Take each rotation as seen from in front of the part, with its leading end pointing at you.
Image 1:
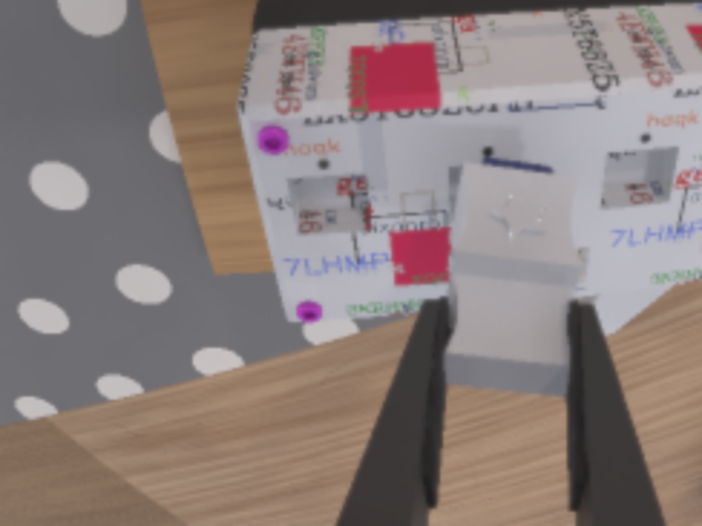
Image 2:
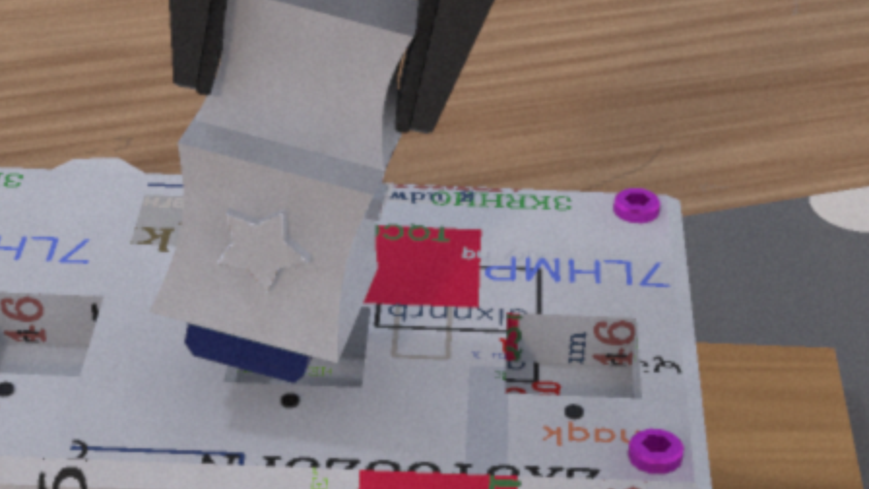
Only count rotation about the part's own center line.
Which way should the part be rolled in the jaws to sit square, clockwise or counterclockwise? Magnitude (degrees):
clockwise, 9.0°
